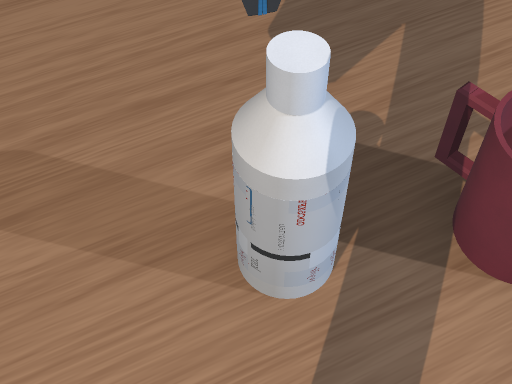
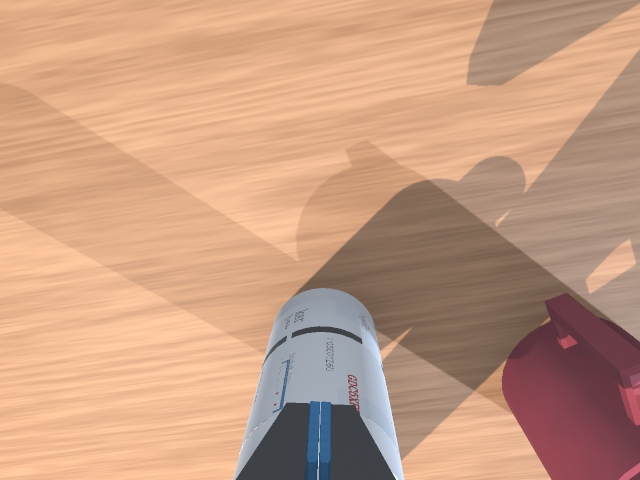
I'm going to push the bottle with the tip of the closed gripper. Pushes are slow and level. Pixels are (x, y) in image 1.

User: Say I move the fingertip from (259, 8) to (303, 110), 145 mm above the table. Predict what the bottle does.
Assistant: It starts to tip over.
